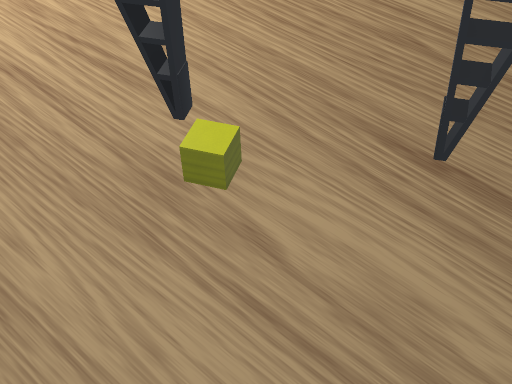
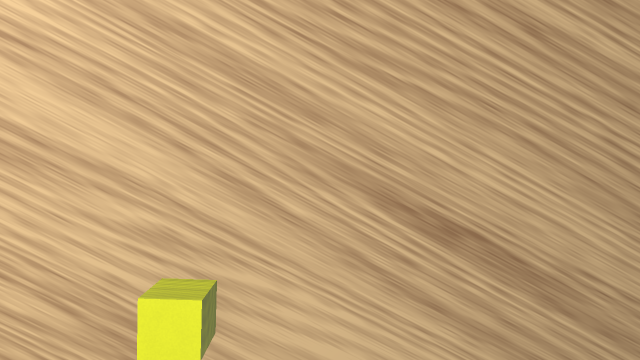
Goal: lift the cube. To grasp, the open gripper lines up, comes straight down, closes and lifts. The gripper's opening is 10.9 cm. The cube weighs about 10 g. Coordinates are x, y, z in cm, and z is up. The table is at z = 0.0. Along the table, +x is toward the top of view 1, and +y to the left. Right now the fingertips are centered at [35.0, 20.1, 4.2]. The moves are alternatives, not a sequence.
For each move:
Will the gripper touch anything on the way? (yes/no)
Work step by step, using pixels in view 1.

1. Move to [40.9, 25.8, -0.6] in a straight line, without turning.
Path of the gripper's tip: [306, 131] to [193, 134]
Height above the table: 4.2 cm to -0.6 cm
After 8.5 cm, a finger hits the table at [306, 143].
Answer: yes

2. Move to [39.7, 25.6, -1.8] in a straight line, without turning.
Path of the gripper's tip: [306, 131] to [198, 165]
Height above the table: 4.2 cm to -1.8 cm
After 6.7 cm, a finger hits the table at [332, 167].
Answer: yes

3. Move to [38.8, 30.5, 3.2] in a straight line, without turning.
Path of the gripper's tip: [306, 131] to [86, 104]
Height above the table: 4.2 cm to 3.2 cm
Nothing is in the way.
Answer: no

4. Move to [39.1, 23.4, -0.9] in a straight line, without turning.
Path of the gripper's tip: [306, 131] to [238, 159]
Height above the table: 4.2 cm to -0.9 cm
After 6.1 cm, a finger hits the table at [355, 165].
Answer: yes
